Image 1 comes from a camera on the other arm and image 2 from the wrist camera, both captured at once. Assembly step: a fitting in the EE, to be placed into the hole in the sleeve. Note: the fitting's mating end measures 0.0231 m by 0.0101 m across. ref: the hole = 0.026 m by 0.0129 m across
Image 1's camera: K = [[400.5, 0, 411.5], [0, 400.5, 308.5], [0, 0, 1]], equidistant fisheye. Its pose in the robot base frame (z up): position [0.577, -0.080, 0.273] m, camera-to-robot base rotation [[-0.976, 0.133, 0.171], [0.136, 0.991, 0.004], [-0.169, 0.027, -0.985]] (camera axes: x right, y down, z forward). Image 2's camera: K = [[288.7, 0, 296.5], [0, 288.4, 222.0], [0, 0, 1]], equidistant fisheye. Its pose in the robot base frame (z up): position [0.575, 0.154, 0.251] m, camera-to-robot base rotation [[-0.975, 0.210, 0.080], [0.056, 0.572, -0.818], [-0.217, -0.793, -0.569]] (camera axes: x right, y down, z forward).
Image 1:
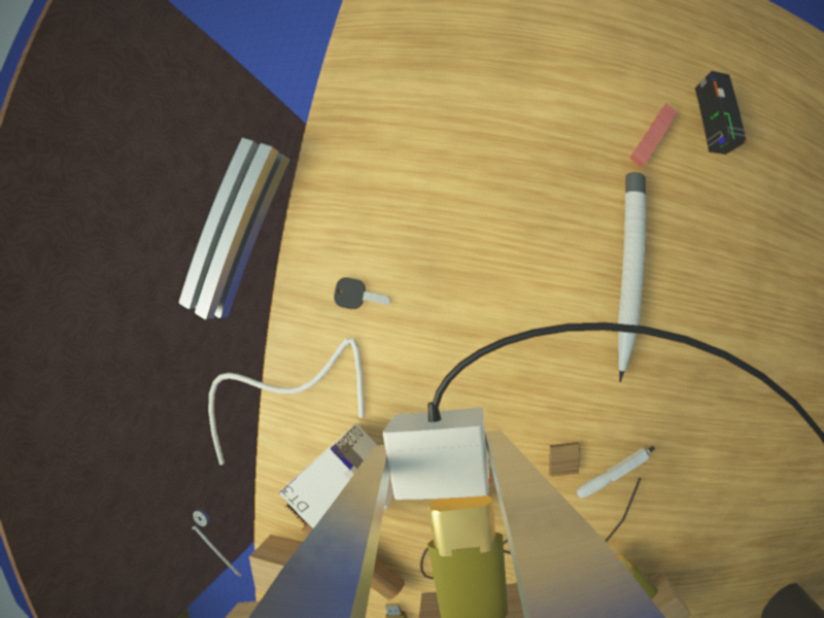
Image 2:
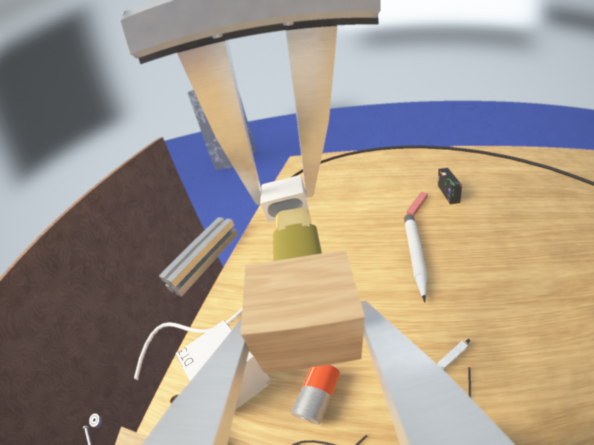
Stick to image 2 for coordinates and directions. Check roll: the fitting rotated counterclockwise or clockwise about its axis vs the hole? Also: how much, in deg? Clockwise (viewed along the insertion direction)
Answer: 6° clockwise

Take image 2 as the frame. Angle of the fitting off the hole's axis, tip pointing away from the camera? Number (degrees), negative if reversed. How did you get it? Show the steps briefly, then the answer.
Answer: If it were straight, the fitting would be seen about 37° from end-on
It's seen about 36° from end-on
Its rear end leans 37 - 36 = 1° towards the camera, so its tip points away from the camera
Final answer: 1

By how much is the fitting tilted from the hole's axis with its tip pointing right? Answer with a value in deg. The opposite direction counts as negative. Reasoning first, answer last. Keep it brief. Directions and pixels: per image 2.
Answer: Tip at (292, 214)
50 mm back along its center line: (298, 268)
If it were straight, that would be at (297, 269)
The difference has a component of 1.1 px right
At about 1.84 px/mm, that's 1.1 / 1.84 = 0.6 mm
Its rear end leans asin(0.6 / 50) = 1° that way, so its tip points left
Final answer: -1

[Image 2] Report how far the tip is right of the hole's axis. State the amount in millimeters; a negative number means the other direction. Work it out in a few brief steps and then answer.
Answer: Tip at (292, 214), hole at (285, 207)
Gap along the axis ≈ 8.6 mm
Pushed straight in, it lands at (292, 207)
Its miss has a component of 7.0 px right
Scale that way ≈ 1.43 px/mm
Offset = 7.0 / 1.43 = 4.9 mm
Final answer: 4.9
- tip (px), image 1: (460, 502)
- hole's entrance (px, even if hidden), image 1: (443, 484)
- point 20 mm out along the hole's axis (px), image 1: (449, 530)
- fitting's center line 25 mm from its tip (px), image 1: (467, 555)
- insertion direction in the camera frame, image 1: [-0.14, -0.99, -0.06]
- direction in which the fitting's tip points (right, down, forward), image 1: [-0.15, -0.99, -0.04]
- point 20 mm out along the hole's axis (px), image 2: (286, 225)
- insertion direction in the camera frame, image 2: [-0.06, -0.61, 0.79]
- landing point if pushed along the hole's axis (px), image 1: (457, 482)

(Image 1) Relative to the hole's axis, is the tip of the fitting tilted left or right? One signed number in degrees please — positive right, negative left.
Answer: -1
